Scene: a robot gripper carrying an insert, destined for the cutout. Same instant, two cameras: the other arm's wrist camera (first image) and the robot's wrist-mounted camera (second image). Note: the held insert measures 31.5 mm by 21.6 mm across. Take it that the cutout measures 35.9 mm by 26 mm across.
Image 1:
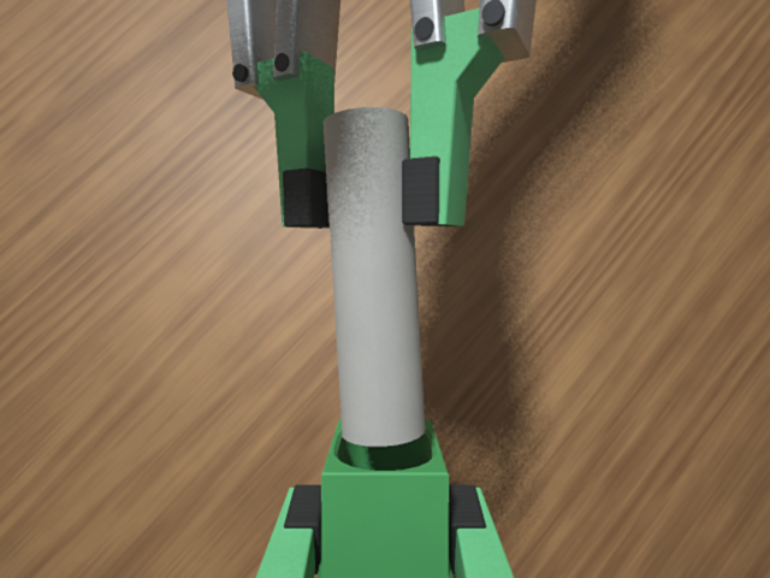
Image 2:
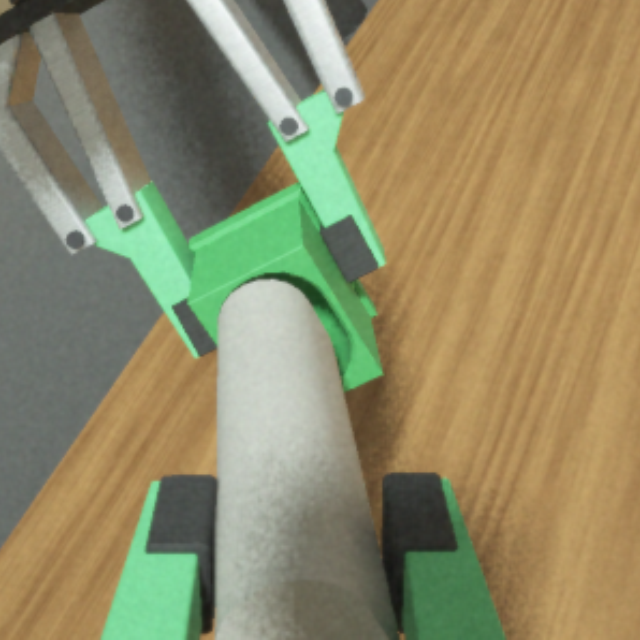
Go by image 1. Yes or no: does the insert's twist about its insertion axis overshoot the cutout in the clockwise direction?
Yes
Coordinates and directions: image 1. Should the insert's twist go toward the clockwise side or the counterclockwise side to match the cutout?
counterclockwise
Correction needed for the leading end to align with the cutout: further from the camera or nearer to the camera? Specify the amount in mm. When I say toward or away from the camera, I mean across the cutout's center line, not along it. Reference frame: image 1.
Further, 5.8 mm
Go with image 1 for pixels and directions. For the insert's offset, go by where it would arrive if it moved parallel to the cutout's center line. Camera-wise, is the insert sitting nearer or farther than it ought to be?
nearer
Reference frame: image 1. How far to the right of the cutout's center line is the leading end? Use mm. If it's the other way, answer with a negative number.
-0.2
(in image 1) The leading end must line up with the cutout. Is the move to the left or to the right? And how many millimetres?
Right, 0.2 mm
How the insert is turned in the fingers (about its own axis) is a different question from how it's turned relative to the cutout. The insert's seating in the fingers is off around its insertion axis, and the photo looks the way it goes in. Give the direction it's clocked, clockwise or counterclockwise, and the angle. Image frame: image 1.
counterclockwise, 26°
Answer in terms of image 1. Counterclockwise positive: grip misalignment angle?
+26°
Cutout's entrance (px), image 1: x=384, y=442
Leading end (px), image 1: x=384, y=424
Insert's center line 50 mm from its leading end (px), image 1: x=373, y=239
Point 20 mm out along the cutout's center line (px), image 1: x=384, y=372
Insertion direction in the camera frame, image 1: [0.00, 1.00, 0.04]
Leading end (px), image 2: x=276, y=339
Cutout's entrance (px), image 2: x=287, y=340
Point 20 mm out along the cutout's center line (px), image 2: x=289, y=395
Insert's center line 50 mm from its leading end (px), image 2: x=295, y=504
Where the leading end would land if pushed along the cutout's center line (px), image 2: x=276, y=321
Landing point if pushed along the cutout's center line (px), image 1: x=384, y=450
